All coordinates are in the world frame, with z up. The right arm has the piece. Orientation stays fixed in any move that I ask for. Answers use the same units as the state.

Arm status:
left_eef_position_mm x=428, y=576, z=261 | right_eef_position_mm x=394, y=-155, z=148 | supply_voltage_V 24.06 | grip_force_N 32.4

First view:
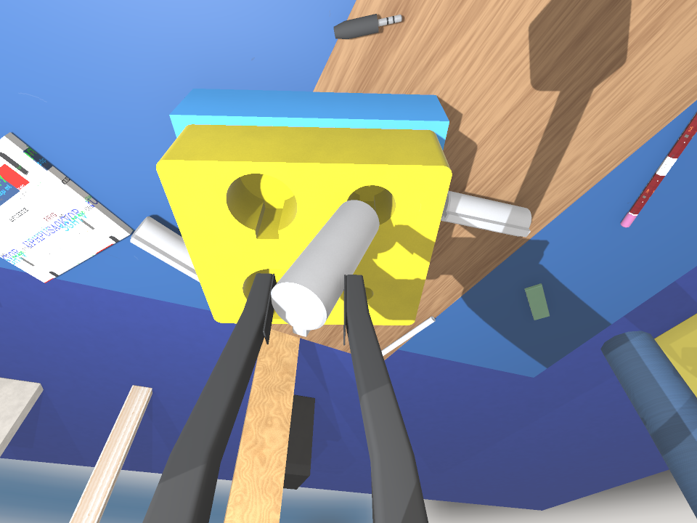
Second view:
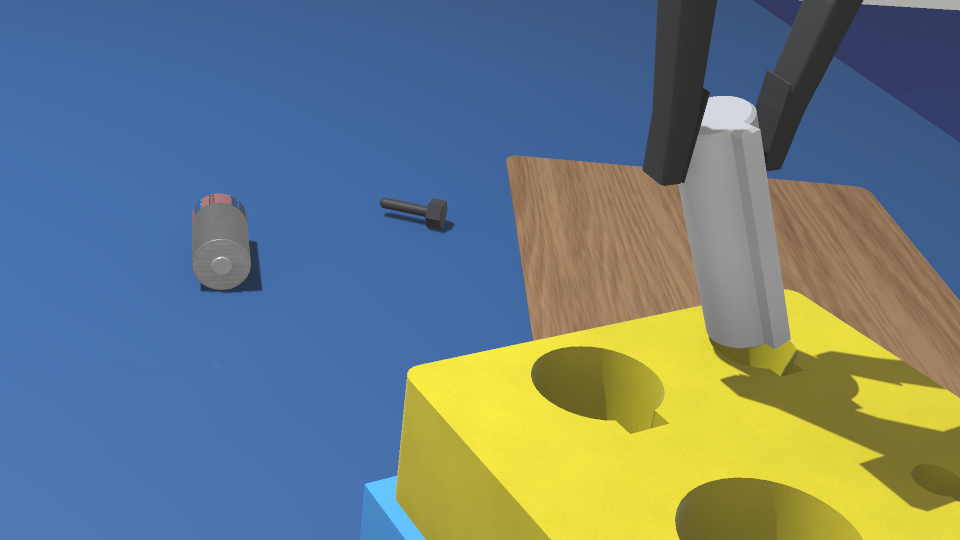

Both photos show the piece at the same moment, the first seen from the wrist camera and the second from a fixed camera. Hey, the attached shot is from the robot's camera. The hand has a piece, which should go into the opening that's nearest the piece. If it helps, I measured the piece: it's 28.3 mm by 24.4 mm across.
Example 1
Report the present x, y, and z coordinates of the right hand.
x=394, y=-155, z=148
